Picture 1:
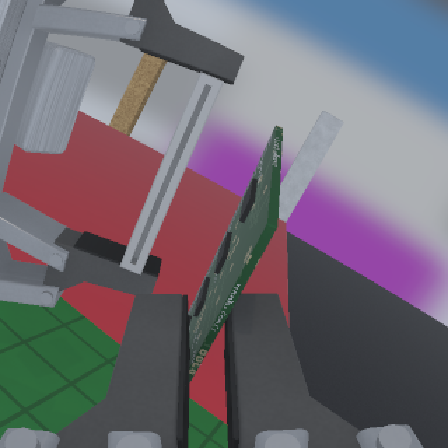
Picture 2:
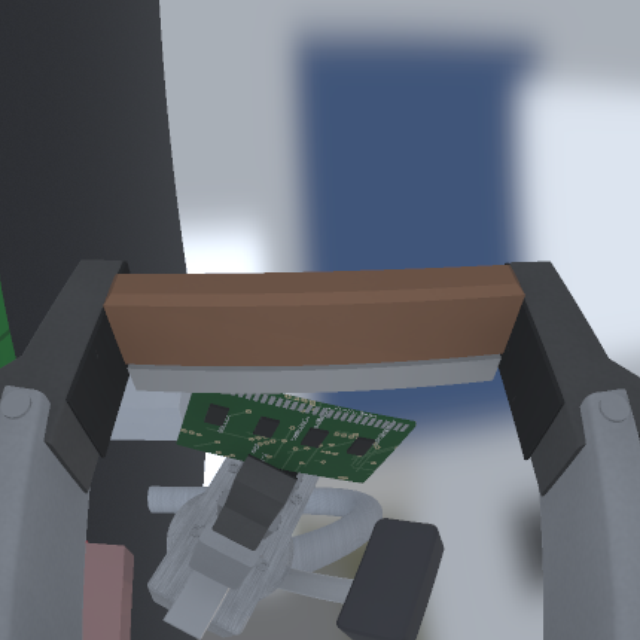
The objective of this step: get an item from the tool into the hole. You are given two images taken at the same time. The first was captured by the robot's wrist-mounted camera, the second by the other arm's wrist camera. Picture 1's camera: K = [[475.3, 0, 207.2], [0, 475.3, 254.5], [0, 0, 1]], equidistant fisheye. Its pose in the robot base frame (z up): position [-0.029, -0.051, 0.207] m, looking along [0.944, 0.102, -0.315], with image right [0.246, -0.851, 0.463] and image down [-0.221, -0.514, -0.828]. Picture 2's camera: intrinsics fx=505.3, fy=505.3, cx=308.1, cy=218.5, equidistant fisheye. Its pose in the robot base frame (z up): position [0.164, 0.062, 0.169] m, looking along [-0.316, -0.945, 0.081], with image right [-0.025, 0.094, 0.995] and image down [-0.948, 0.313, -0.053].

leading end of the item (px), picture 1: (227, 235)
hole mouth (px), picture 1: (168, 178)
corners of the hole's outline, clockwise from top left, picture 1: (204, 86), (210, 88), (136, 263), (130, 261)
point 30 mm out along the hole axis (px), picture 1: (159, 202)
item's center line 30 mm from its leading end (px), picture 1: (208, 327)
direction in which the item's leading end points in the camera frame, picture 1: [0.15, -0.61, 0.77]
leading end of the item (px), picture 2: (313, 402)
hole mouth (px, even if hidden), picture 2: (315, 377)
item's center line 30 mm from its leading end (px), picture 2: (278, 456)
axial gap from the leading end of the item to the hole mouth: 34 mm
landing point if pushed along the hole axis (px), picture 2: (313, 309)
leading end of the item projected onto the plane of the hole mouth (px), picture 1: (222, 200)
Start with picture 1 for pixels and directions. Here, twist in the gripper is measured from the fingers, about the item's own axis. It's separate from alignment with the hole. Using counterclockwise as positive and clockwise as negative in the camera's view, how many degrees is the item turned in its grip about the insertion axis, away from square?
-19°
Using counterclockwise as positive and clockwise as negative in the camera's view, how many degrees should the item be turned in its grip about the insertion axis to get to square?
+19°
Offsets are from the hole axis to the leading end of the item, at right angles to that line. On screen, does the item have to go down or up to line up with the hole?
Up
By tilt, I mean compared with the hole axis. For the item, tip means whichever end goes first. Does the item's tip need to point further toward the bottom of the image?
Yes
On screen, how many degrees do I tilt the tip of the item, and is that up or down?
18°, down
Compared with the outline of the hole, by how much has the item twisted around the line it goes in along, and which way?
Anticlockwise, 3°.
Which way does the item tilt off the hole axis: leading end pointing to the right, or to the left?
right
